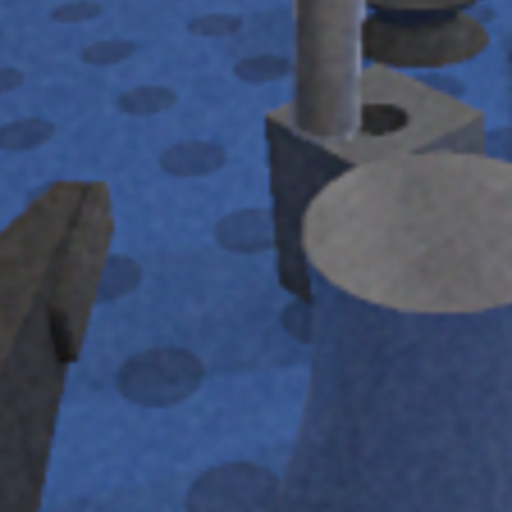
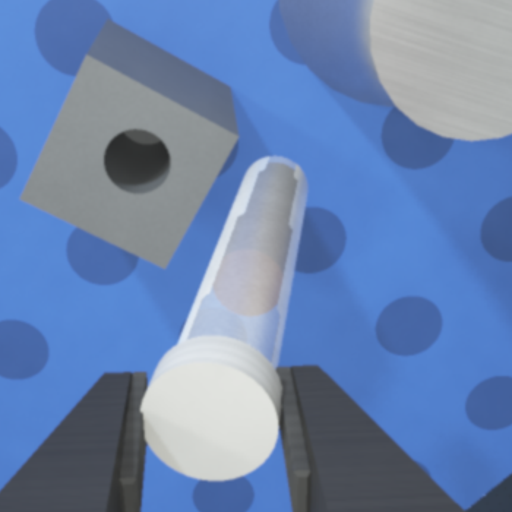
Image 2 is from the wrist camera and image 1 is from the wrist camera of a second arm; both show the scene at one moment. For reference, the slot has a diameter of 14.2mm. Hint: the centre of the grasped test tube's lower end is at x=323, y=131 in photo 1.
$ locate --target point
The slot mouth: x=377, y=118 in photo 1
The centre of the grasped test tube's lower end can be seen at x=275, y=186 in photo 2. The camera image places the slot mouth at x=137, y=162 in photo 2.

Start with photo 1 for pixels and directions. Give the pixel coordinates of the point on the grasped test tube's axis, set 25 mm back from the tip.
x=327, y=7
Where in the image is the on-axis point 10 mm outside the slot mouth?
x=376, y=78
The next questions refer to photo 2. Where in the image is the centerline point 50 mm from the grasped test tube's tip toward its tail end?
x=247, y=287
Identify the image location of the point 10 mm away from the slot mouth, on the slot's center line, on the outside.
x=134, y=176
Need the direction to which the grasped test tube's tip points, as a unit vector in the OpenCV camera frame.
[0.11, -0.44, 0.89]
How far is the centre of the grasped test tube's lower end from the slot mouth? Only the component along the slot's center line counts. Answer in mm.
13 mm
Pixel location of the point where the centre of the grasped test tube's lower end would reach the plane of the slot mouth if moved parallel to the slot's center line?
x=270, y=167
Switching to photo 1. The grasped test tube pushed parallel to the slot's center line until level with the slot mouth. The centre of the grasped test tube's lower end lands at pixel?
x=326, y=185
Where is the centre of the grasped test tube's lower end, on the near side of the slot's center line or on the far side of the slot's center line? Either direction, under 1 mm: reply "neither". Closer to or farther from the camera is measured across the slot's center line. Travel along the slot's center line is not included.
Near side
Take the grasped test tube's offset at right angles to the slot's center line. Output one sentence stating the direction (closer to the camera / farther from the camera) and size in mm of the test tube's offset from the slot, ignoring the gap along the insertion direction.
The test tube is 26 mm closer to the camera.
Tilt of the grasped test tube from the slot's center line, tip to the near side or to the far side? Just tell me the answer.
Near side
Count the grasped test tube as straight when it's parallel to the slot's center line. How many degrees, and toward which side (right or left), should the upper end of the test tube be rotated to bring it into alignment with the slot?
4° to the left
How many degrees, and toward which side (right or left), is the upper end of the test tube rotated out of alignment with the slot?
4° to the right
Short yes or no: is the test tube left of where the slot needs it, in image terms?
Yes
